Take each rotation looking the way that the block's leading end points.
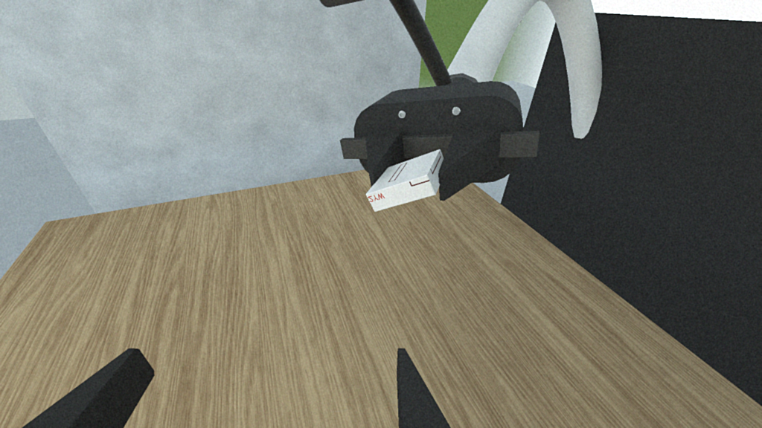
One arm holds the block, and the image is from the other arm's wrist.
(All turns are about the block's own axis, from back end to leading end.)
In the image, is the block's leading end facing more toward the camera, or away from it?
toward

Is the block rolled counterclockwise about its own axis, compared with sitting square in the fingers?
no

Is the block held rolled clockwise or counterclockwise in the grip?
clockwise
